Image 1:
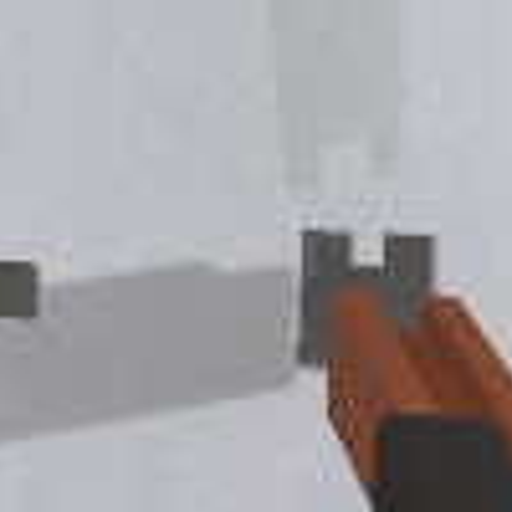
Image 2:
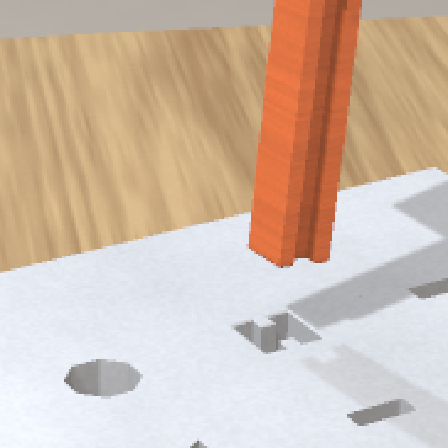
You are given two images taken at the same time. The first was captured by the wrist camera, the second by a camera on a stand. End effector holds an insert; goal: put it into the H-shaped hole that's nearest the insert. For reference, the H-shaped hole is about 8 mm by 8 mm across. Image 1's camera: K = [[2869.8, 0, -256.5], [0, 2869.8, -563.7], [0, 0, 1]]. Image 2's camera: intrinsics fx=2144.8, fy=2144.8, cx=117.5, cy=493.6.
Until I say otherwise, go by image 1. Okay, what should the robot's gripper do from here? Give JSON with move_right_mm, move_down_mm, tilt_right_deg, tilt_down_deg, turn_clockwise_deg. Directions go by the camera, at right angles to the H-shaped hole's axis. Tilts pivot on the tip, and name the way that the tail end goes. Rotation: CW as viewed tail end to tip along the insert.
{"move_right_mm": 1.5, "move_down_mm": -0.5, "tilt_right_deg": 7, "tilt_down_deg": -3, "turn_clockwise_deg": 0}

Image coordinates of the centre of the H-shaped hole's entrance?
(366, 301)

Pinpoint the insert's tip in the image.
(391, 352)

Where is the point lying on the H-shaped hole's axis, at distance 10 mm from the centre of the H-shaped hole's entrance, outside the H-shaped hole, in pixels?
(420, 346)

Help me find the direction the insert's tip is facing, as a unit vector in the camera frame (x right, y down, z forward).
[0.04, 0.00, 1.00]

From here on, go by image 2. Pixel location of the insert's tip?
(287, 256)

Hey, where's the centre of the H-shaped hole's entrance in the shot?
(277, 331)

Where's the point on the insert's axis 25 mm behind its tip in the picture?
(312, 49)

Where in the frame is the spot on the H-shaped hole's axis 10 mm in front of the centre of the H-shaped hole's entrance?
(279, 256)

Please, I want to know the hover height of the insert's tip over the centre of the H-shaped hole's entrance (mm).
9.4 mm

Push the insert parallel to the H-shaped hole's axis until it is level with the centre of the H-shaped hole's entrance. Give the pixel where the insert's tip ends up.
(285, 326)

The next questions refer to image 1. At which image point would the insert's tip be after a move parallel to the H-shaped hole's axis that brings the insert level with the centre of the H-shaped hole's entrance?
(342, 310)

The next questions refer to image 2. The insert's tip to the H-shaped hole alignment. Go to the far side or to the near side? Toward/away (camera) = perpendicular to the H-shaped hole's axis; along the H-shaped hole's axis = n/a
near side

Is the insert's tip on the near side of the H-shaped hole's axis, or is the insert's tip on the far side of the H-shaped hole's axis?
far side
